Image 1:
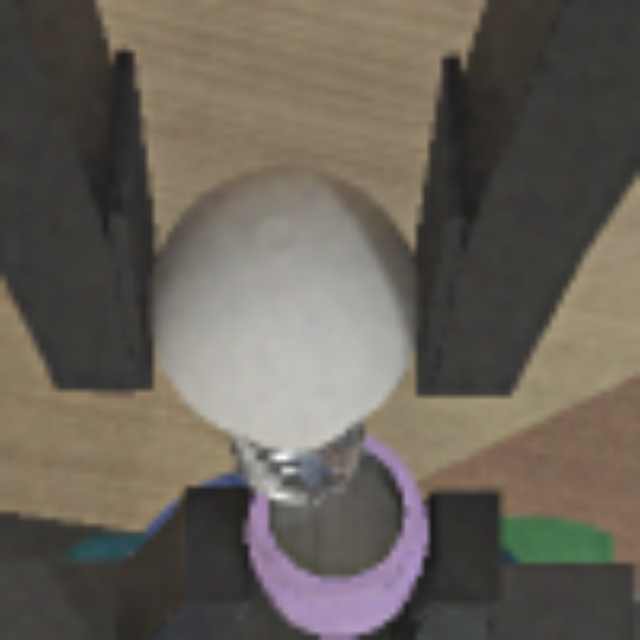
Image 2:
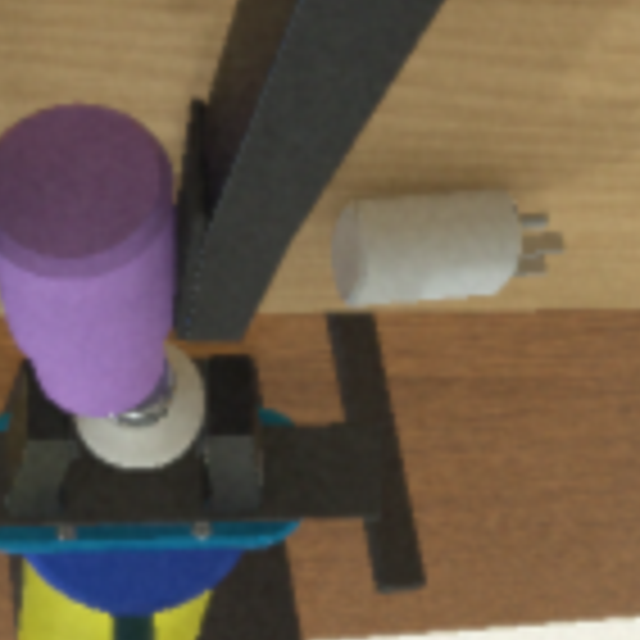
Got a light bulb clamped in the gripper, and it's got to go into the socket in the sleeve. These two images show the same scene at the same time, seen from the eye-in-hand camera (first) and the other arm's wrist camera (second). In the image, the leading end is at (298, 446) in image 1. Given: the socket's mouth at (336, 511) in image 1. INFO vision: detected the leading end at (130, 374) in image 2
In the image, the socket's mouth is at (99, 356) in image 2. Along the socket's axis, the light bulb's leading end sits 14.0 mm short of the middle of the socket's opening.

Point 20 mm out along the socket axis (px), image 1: (334, 476)
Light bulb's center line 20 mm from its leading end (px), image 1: (287, 339)
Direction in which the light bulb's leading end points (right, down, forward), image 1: [0.06, 0.31, 0.95]
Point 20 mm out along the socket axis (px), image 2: (108, 417)
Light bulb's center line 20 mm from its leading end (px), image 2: (137, 397)
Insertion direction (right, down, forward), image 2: [-0.08, -0.29, -0.95]
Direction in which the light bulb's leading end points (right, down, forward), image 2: [-0.09, -0.05, -0.99]
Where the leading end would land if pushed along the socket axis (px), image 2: (125, 327)
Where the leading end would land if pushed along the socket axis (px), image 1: (302, 472)
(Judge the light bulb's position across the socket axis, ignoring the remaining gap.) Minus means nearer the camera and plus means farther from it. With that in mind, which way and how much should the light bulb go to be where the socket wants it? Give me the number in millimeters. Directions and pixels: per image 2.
-3.4 mm
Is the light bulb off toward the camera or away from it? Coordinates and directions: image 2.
away
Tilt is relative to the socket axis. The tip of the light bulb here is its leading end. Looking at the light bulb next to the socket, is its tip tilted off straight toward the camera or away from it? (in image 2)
Its tip is tilted off toward the camera.
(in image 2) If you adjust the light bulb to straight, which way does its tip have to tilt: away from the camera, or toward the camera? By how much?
Away from the camera, 14 degrees
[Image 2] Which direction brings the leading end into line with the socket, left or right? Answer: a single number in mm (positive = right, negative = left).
-3.7
